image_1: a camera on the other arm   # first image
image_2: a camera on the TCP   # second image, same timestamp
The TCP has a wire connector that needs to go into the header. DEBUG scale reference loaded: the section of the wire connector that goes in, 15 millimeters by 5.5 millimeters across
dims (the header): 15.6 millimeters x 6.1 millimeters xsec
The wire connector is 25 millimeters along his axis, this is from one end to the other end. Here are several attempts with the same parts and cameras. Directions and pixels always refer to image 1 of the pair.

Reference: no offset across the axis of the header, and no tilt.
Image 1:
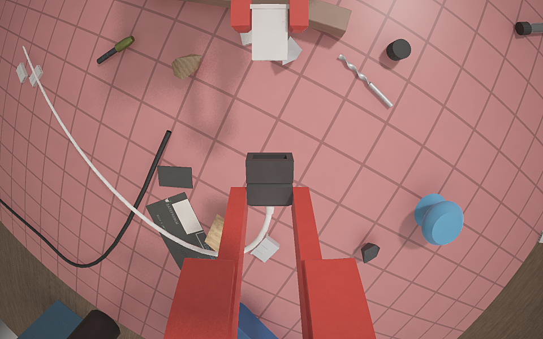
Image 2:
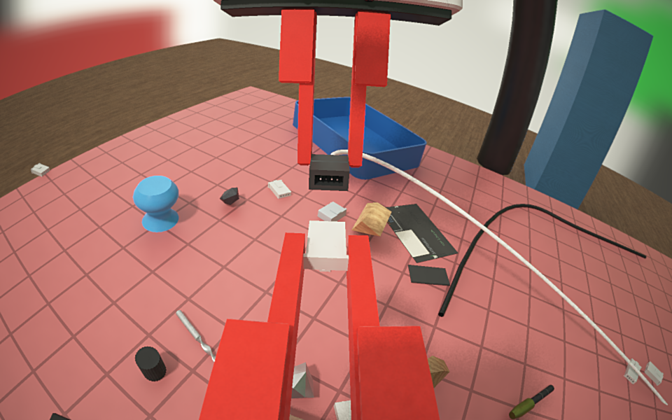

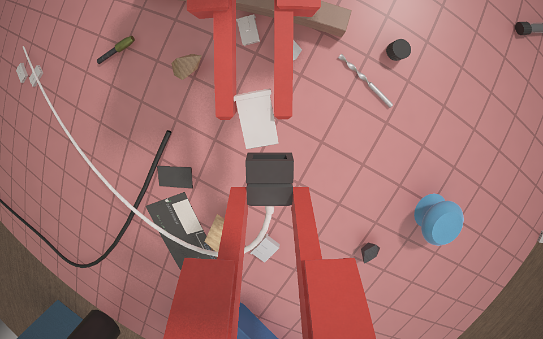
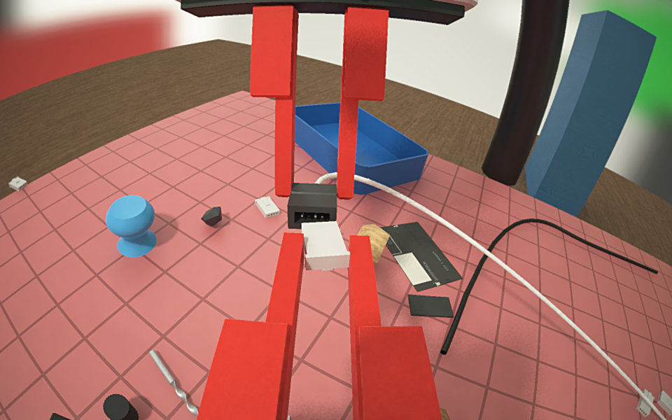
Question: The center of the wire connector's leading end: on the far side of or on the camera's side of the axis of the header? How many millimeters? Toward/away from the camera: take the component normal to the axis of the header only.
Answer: Far side, 1.0 mm

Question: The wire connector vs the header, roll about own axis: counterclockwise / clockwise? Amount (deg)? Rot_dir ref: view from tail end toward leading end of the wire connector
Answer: 0 deg

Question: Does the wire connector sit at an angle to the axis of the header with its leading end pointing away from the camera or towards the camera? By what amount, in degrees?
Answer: Away, 2 deg

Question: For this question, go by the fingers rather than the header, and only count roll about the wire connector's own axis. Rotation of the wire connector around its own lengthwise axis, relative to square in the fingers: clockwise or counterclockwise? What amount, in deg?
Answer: 0 deg

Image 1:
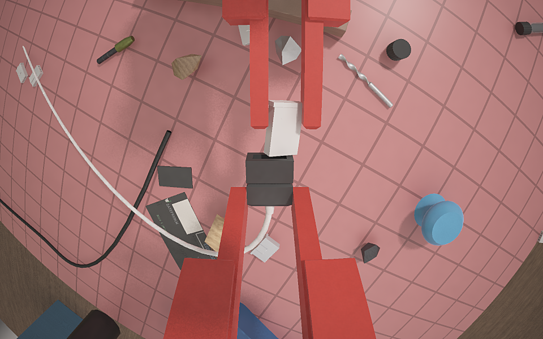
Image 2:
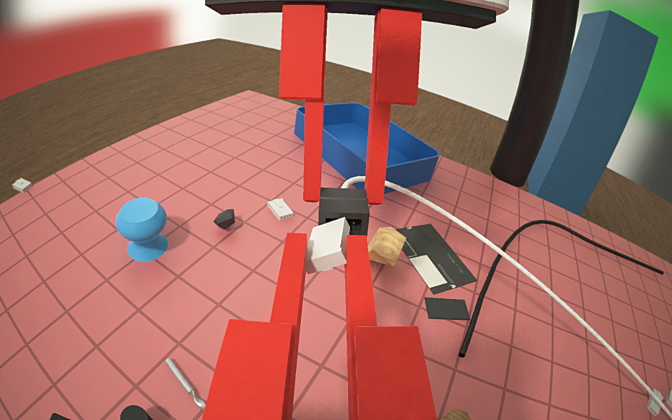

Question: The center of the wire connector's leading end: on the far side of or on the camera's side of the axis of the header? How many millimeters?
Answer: Far side, 1.1 mm

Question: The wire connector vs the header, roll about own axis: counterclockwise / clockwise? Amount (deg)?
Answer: Counterclockwise, 27 deg

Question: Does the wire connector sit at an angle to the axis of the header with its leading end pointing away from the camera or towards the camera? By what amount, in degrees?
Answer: Away, 1 deg

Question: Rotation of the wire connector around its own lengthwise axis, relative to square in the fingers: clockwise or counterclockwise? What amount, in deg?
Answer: Counterclockwise, 27 deg

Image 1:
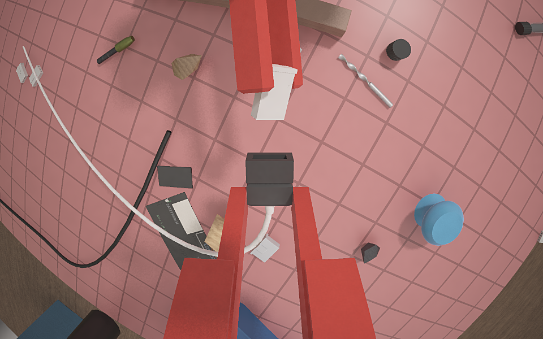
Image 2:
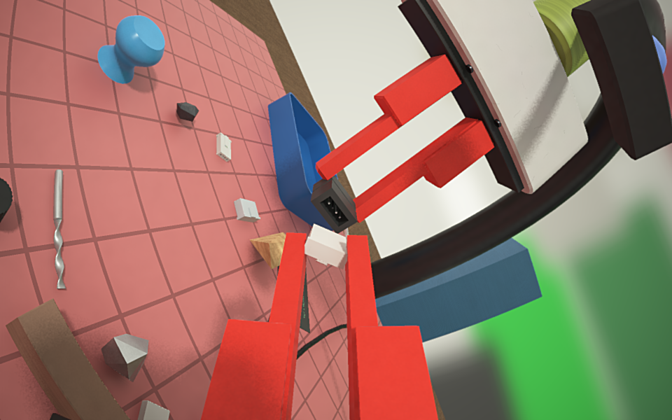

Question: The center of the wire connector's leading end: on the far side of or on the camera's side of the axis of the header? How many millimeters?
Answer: Far side, 4.3 mm

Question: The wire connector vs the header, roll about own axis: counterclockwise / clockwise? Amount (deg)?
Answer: Counterclockwise, 32 deg

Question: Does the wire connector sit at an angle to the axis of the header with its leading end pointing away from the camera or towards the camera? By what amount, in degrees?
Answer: Away, 8 deg

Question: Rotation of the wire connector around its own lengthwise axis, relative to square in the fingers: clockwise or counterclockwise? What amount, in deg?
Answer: Clockwise, 21 deg
